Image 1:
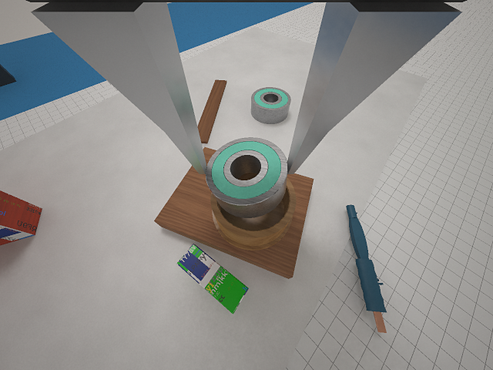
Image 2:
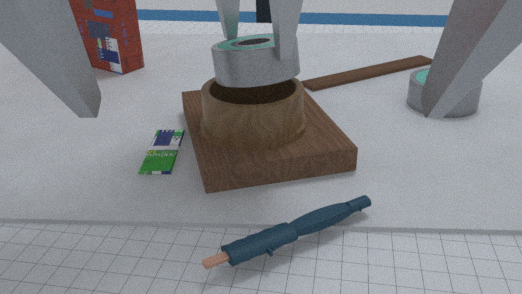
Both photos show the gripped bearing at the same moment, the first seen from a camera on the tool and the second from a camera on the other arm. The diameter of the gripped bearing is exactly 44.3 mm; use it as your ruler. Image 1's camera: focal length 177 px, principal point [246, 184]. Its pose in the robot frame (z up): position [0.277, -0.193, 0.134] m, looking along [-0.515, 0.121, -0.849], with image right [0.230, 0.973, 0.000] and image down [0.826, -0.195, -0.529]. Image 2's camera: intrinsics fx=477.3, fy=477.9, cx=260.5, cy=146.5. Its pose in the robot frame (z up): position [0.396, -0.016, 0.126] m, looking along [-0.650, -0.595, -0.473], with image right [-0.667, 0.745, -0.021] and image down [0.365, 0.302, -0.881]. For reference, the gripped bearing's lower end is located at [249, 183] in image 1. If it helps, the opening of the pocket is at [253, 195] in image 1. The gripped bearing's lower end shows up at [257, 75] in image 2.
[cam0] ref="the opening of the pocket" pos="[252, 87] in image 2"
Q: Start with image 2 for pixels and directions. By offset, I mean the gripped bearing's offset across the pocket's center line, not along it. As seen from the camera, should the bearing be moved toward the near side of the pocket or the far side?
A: near

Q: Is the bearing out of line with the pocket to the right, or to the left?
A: right

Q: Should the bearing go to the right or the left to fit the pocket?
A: It should go to the left.

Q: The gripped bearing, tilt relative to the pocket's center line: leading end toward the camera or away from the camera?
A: Toward

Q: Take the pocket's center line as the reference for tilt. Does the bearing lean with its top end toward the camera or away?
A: away
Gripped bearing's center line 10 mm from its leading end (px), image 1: [247, 174]
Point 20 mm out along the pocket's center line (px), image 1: [254, 176]
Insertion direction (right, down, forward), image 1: [0.00, 0.53, 0.85]
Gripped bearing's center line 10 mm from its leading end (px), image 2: [255, 56]
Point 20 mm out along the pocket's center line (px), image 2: [251, 49]
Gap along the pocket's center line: 5 mm
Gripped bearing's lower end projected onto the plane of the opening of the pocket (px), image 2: [258, 83]
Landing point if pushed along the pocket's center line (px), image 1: [249, 187]

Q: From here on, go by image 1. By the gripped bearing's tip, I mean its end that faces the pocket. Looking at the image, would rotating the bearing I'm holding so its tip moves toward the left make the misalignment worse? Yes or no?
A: No

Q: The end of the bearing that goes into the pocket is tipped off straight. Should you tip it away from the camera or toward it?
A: toward

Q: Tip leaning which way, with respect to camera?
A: Away from the camera.

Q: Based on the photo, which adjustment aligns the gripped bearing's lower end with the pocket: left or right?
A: Right

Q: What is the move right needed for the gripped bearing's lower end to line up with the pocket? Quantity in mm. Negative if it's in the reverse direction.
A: 3
